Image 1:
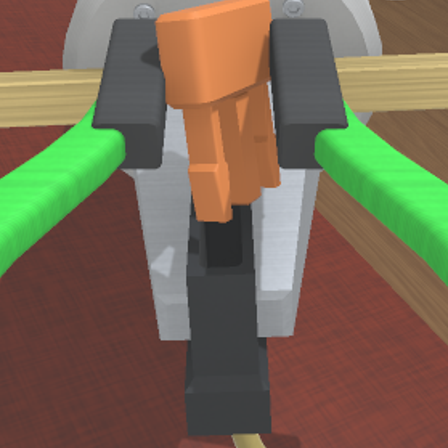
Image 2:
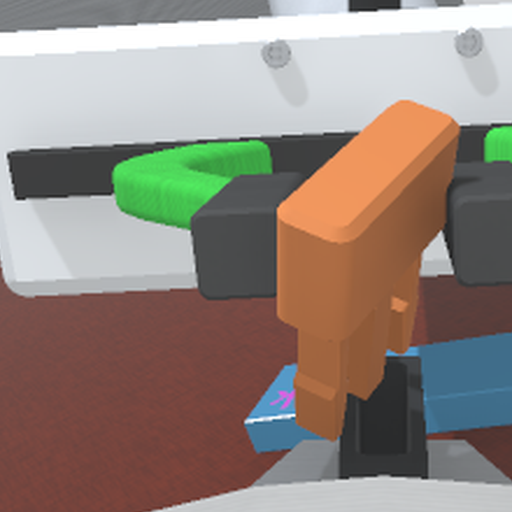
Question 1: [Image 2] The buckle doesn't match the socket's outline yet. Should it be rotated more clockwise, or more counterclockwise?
It should be rotated more counterclockwise.
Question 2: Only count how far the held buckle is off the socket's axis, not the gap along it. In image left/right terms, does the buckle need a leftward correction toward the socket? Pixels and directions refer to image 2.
No
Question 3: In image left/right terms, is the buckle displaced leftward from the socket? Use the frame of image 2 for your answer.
Yes
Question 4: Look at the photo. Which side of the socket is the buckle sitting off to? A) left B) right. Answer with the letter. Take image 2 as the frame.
A
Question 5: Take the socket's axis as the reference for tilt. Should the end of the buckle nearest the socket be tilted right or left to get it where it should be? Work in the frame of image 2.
right
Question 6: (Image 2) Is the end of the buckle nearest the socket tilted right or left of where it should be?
left
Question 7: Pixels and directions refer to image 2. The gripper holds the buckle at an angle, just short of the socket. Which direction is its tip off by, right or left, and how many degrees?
Left, 5 degrees
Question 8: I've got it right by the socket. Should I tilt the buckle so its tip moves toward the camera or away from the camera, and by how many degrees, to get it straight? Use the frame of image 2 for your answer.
Tip toward the camera, 17°
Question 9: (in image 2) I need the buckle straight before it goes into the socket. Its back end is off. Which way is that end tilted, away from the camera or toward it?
Toward the camera.
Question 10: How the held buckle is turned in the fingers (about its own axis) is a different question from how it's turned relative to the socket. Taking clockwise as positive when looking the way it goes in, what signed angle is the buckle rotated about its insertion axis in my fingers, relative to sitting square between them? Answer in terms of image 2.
30°
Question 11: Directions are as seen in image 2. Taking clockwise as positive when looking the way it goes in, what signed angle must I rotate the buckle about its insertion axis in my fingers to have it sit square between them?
-30°
